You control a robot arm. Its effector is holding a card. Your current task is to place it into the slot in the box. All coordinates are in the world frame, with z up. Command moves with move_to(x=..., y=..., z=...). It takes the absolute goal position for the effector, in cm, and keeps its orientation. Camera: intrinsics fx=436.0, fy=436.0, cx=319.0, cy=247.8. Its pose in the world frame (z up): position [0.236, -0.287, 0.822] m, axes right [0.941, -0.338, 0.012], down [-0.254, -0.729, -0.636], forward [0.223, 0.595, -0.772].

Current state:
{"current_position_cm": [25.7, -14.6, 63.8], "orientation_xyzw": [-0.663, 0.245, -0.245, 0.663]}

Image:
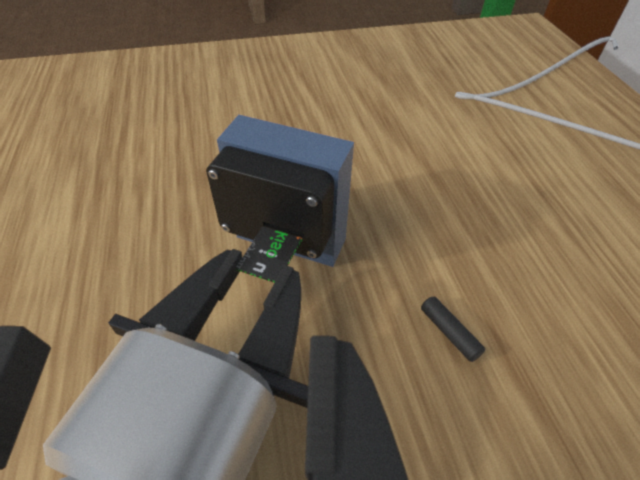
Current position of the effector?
[25.7, -14.6, 63.8]
